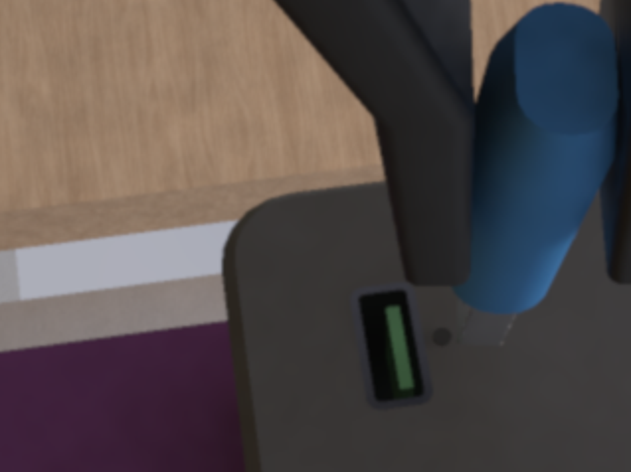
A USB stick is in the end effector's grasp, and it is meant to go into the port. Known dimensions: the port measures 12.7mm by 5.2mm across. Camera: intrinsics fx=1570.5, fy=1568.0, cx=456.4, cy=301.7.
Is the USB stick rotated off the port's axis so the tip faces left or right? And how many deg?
Left, 5.8 degrees
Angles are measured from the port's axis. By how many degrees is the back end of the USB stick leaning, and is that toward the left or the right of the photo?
5.8°, toward the right.
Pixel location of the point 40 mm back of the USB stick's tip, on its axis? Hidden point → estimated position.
(554, 97)
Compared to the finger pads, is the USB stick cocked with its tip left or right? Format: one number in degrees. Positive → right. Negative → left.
-6.7
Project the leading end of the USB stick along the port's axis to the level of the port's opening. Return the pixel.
(474, 329)
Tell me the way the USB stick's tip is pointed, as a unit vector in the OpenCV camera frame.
[-0.13, 0.36, 0.92]
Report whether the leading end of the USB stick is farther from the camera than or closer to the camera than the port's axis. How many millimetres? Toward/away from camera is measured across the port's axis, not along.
Farther, 2 mm
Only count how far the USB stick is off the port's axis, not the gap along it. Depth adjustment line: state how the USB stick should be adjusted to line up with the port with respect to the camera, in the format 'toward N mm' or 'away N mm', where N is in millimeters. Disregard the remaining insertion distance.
toward 2 mm
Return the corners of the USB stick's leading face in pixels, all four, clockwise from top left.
(455, 234), (499, 236), (501, 347), (456, 345)
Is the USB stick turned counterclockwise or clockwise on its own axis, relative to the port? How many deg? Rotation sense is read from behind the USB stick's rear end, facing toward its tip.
Clockwise, 9.1 degrees
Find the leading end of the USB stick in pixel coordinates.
(478, 290)
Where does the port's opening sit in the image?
(391, 344)
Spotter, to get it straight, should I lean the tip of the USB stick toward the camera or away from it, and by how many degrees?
Toward the camera, 6.3°
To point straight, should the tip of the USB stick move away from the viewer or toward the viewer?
toward
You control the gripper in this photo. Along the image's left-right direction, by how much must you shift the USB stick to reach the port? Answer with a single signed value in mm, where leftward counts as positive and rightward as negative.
+9 mm
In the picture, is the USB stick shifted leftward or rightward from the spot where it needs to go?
It's shifted rightward.
